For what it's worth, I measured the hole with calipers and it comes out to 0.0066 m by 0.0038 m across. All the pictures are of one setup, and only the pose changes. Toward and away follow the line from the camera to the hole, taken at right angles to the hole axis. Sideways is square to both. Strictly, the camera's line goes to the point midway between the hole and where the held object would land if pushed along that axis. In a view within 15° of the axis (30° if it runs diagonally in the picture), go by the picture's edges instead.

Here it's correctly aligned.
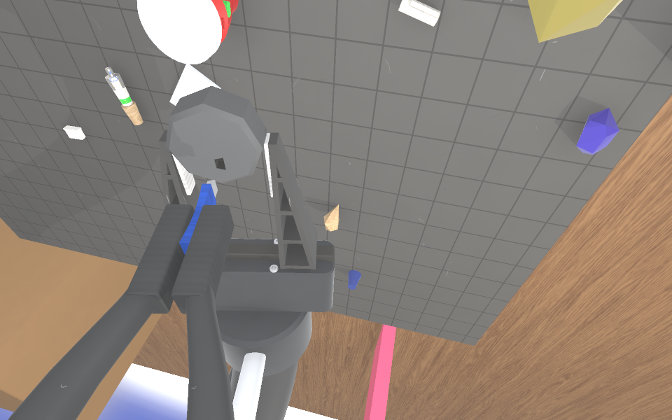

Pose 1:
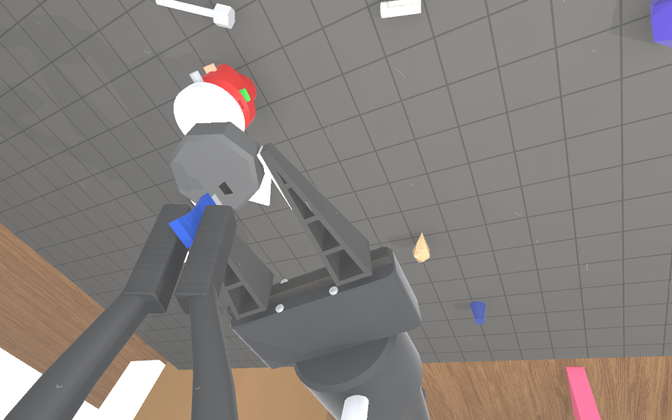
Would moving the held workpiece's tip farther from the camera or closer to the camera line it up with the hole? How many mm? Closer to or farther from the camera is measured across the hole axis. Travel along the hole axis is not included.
0.6 mm farther

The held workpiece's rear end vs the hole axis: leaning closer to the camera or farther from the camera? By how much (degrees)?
12° closer

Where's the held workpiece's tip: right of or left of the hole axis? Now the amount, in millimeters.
1.1 mm left

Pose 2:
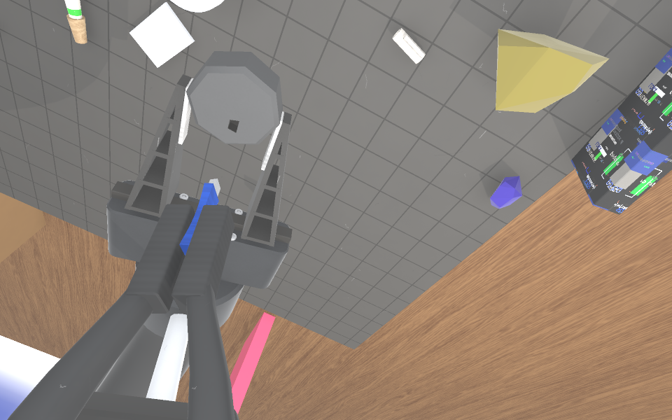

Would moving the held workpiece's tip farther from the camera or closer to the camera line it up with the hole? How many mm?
8.2 mm closer

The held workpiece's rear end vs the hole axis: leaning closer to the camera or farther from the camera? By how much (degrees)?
3° farther
